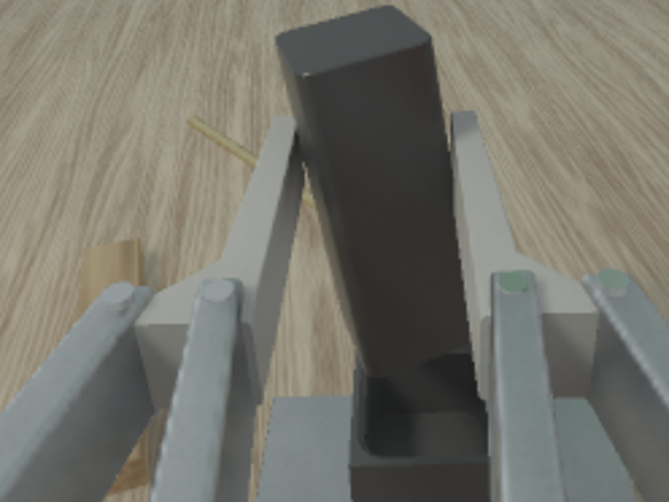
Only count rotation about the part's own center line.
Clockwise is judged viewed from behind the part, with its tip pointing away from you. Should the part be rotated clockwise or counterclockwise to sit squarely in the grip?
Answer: clockwise
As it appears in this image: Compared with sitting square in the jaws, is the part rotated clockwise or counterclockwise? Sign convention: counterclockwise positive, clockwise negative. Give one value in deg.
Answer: 18
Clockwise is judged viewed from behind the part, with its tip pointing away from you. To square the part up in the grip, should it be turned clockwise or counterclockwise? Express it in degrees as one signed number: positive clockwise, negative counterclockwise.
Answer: 18
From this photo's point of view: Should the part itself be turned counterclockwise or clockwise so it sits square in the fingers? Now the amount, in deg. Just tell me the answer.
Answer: 18 degrees clockwise
